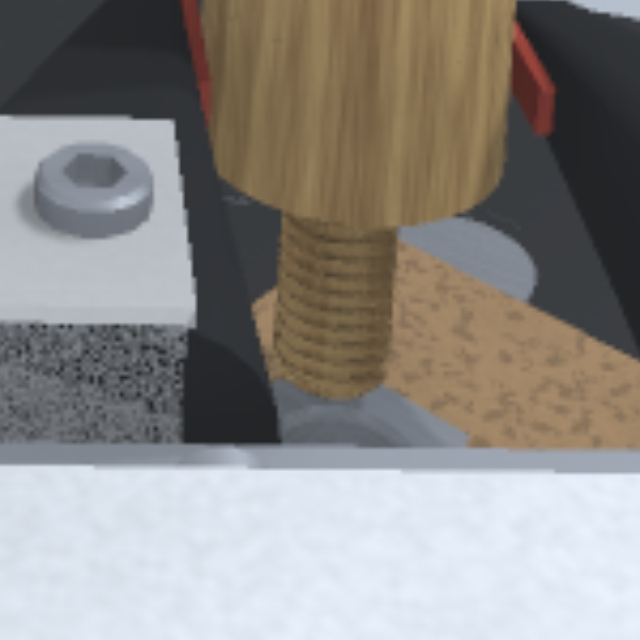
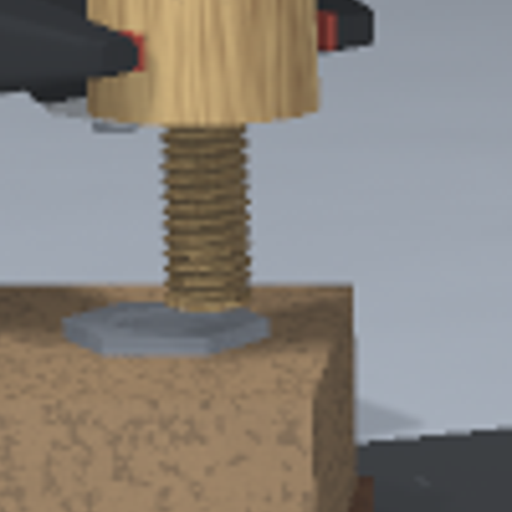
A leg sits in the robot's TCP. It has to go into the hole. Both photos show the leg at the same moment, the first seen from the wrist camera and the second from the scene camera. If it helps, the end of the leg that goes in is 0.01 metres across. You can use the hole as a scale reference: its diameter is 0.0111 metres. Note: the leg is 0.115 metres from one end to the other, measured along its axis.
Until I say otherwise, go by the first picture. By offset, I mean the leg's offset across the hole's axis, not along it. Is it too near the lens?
No
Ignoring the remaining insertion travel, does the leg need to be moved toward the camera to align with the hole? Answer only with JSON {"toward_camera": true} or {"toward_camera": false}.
{"toward_camera": true}
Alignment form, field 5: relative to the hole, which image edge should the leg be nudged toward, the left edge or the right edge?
Right edge
